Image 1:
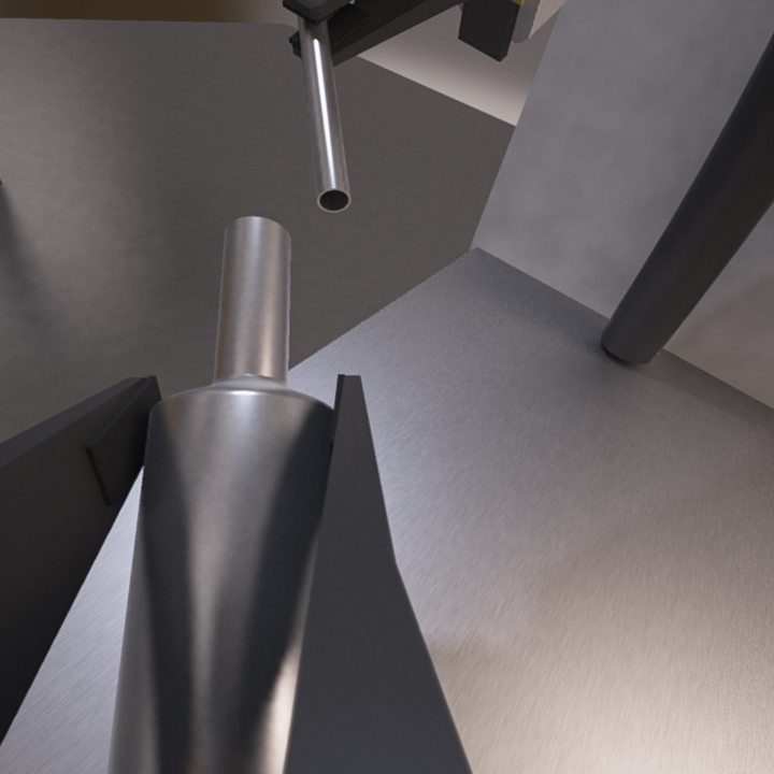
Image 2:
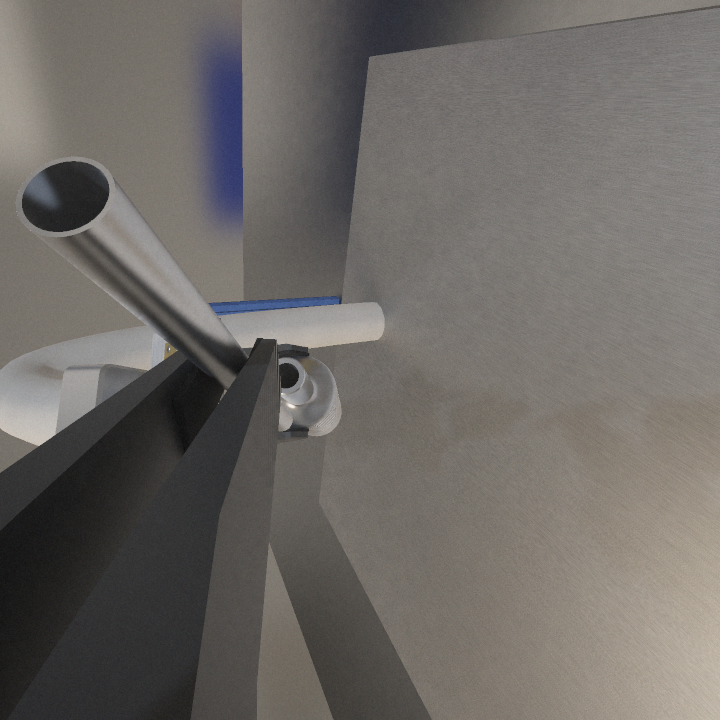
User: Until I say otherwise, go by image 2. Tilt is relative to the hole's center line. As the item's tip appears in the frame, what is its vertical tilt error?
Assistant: Tip tilted down
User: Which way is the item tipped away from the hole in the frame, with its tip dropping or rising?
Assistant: dropping
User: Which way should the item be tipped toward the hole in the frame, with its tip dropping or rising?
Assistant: rising
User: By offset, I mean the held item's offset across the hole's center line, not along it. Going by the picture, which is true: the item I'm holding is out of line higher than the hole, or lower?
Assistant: lower
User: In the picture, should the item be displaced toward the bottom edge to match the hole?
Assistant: No
